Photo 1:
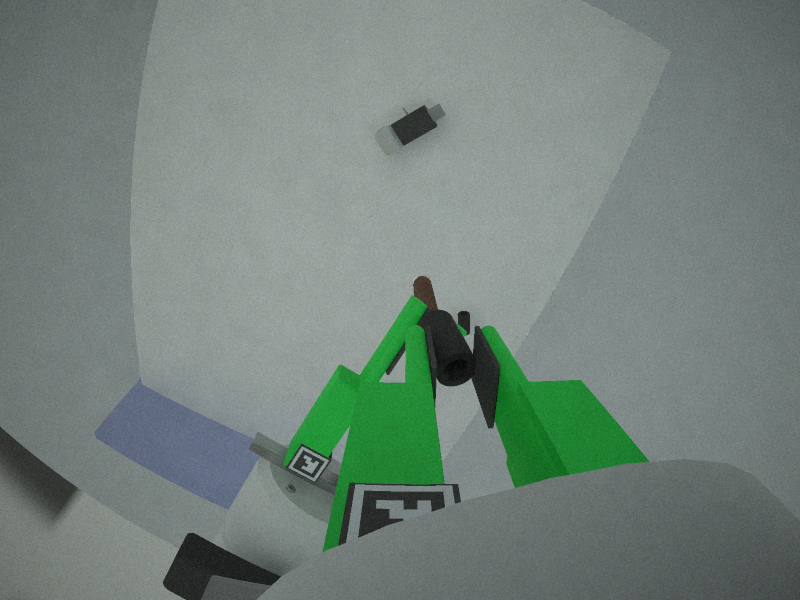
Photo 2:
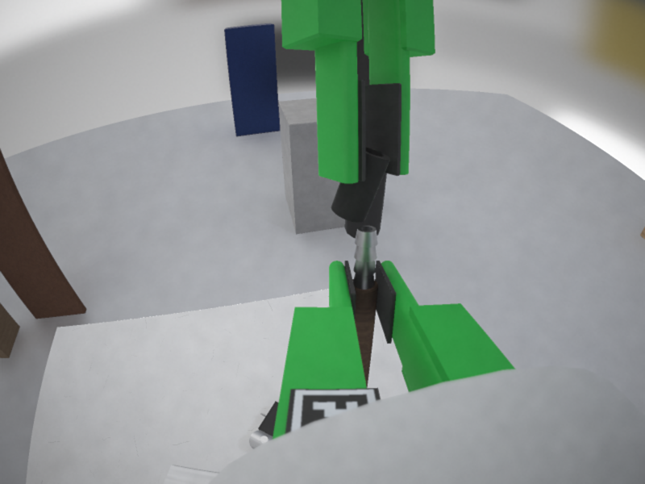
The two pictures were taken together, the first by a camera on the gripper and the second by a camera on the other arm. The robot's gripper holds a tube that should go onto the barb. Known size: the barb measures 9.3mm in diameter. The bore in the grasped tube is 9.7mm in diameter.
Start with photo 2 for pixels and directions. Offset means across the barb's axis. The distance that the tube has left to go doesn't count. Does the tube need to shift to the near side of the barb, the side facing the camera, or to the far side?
near
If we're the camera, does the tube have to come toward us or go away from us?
toward us
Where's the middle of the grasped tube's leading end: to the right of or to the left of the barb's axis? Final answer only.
Left
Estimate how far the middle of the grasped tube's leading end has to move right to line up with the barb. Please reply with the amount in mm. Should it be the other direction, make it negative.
7.7
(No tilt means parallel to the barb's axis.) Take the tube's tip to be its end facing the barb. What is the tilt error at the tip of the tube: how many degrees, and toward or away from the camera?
3° away from the camera
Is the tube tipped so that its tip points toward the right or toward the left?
Its tip points toward the left.
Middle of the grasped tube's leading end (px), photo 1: (435, 325)
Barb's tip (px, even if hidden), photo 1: (433, 351)
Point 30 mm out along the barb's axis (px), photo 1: (438, 386)
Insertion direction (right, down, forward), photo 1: [0.01, -0.29, 0.96]
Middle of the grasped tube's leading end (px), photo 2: (348, 213)
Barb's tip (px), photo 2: (366, 228)
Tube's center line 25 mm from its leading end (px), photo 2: (369, 158)
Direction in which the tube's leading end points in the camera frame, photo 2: [-0.31, 0.82, 0.48]
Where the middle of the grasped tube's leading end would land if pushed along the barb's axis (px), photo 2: (348, 218)
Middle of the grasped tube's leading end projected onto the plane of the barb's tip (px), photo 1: (434, 323)
